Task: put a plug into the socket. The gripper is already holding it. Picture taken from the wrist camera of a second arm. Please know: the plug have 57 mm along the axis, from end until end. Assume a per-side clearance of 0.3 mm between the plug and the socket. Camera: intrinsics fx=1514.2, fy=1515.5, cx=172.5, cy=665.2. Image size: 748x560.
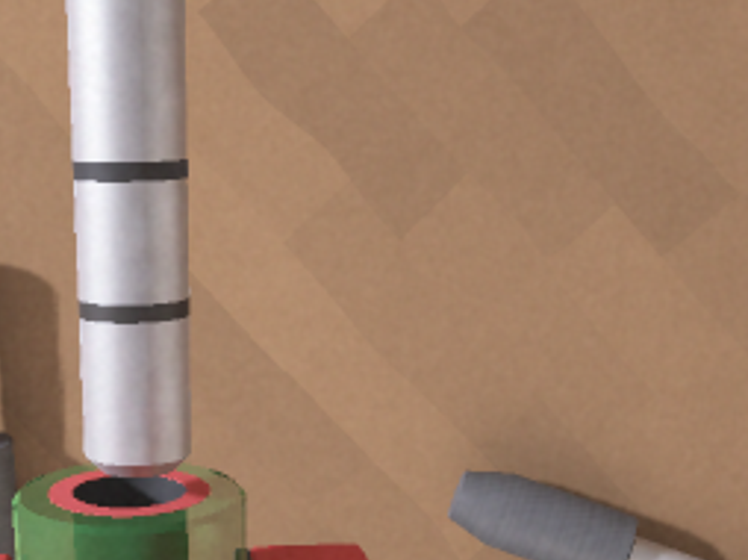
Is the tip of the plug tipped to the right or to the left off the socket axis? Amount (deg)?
0 deg
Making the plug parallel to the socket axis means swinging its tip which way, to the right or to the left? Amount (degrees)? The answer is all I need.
0 deg
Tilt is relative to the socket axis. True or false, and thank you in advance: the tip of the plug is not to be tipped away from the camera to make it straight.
False
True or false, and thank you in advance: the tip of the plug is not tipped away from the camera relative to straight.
True
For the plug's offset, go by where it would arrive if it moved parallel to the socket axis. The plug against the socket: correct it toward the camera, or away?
away
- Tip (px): (138, 468)
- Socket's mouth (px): (129, 491)
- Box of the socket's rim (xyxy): [72, 474, 186, 509]
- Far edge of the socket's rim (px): (129, 474)
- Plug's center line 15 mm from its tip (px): (131, 206)
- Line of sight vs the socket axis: 73 deg
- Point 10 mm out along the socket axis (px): (124, 325)
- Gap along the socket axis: 2 mm
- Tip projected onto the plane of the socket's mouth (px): (139, 497)
